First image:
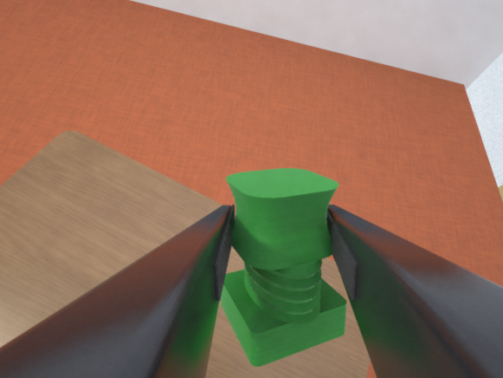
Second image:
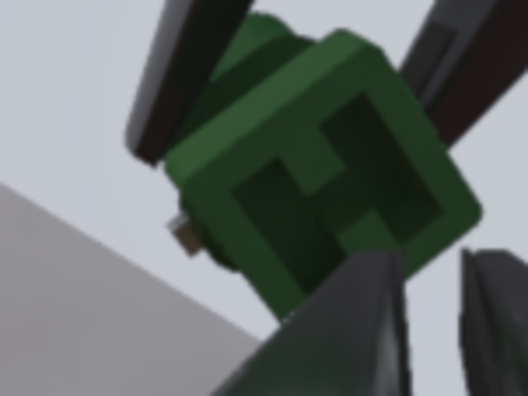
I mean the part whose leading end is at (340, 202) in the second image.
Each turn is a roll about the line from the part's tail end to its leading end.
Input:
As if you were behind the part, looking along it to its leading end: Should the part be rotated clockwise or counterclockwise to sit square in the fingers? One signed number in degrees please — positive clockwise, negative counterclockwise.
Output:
24
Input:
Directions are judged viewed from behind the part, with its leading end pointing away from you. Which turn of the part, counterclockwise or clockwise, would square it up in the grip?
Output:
Clockwise
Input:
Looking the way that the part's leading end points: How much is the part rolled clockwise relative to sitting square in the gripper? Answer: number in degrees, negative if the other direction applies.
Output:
-24
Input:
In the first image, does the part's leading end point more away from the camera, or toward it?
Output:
Away
